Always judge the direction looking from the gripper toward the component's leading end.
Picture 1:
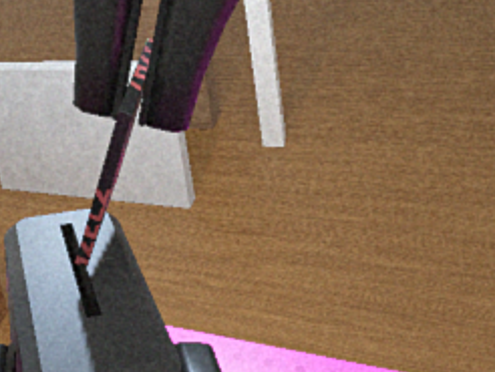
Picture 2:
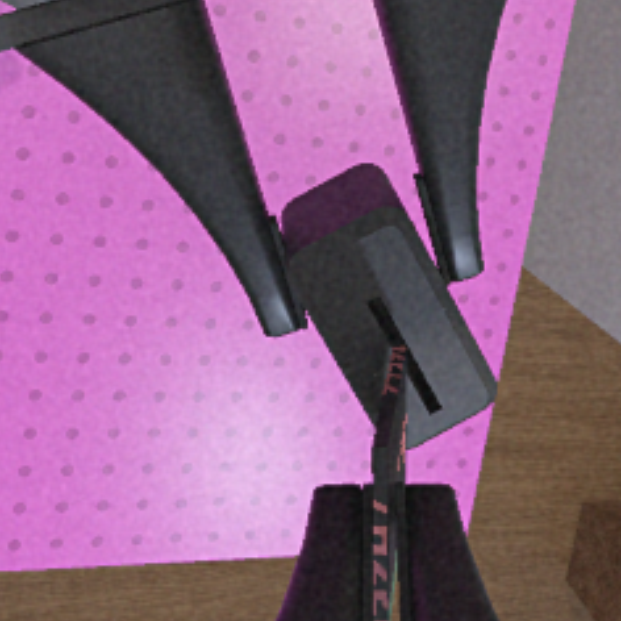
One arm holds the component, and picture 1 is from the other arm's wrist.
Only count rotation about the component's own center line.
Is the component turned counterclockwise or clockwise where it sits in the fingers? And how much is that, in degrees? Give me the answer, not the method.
Clockwise, 1°

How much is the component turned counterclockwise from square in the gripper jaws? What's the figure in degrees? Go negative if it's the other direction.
-1
